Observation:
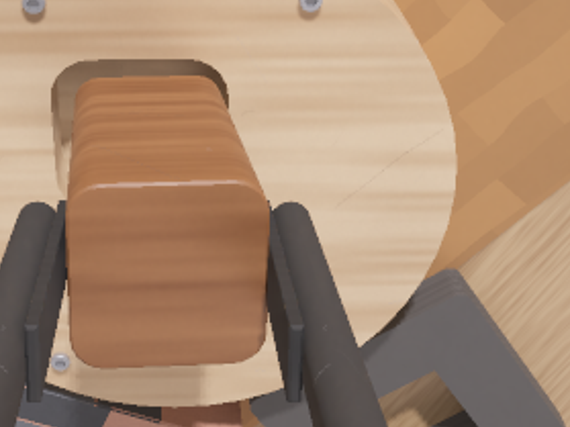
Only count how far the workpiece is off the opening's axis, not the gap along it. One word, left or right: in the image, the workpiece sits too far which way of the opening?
right
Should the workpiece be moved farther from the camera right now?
Yes
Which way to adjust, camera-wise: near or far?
Far.
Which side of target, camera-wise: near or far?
Near.
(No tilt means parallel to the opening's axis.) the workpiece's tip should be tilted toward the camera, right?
yes
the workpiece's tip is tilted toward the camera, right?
no
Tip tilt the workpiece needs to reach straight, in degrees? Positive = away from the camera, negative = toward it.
-12°
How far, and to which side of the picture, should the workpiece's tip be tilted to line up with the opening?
3° to the right
